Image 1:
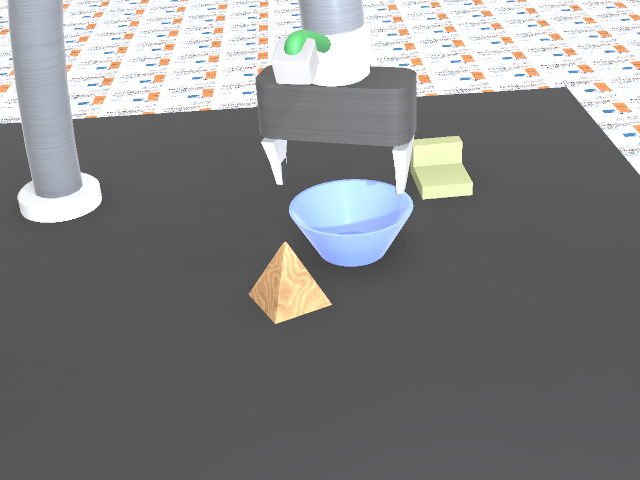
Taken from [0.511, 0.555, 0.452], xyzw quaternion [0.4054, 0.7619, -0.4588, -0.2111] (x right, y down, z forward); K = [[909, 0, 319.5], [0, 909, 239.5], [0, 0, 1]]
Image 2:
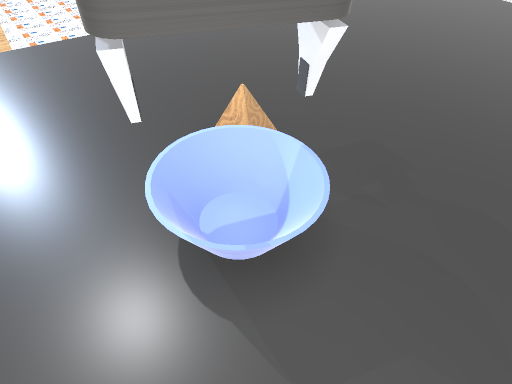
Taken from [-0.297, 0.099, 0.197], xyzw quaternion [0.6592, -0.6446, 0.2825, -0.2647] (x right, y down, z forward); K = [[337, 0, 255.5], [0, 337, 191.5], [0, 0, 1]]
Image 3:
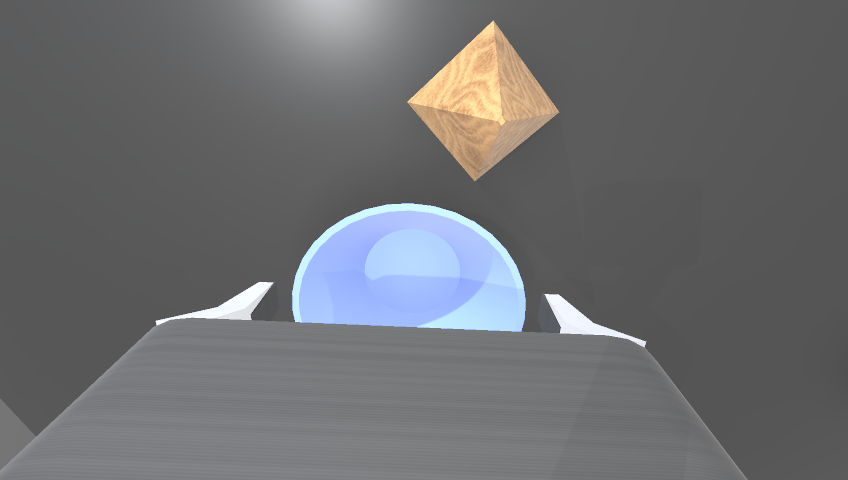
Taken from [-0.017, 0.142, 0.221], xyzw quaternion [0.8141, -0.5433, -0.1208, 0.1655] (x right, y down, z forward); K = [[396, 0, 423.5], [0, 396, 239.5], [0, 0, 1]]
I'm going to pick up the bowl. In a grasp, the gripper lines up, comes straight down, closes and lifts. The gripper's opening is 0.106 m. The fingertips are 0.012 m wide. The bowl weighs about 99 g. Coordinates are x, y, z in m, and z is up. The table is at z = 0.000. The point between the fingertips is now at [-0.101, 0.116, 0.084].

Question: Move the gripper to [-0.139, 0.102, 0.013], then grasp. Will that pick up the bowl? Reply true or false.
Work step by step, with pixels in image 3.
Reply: Open fingertips: [326, 290] and [500, 297]
Their height above the table: 0.013 m
Way in: a finger hits the bowl at [509, 342].
Answer: false

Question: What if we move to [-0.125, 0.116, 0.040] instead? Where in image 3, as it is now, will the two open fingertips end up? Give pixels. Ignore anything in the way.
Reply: [296, 287] and [496, 296]

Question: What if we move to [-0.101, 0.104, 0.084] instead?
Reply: [307, 305] and [566, 316]

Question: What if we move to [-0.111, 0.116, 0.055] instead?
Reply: [293, 280] and [514, 289]
